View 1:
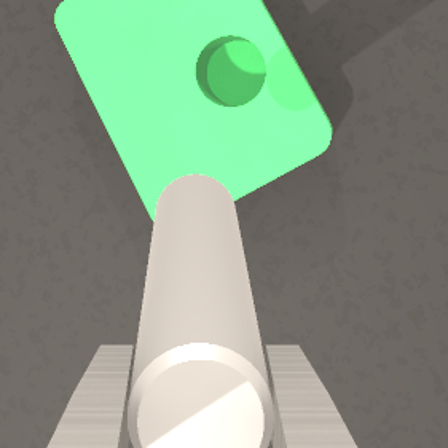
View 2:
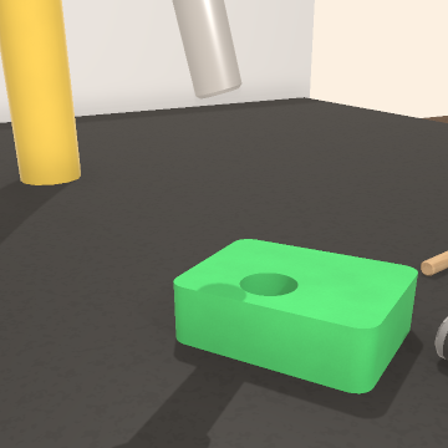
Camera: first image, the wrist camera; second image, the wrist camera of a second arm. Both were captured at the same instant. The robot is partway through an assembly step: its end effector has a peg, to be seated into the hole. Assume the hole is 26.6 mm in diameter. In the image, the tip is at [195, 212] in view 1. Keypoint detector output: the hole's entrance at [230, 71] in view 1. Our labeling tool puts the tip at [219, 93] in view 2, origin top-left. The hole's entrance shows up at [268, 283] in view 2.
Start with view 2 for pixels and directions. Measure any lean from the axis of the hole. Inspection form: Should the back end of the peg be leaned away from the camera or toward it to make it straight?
The back end should be leaned 2° toward the camera.

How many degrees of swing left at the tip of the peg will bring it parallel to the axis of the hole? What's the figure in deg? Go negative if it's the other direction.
13

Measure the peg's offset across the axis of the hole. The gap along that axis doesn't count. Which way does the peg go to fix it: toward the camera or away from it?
Toward the camera, 33.8 mm.

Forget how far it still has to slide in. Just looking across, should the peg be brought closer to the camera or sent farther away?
closer
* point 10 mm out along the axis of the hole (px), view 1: [226, 70]
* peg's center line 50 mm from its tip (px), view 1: [197, 278]
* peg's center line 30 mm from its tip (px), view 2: [203, 24]
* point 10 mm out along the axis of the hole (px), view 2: [269, 263]
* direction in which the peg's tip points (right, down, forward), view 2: [0.26, 0.90, 0.35]
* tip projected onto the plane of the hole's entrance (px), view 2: [221, 257]
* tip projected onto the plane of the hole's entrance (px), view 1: [232, 184]
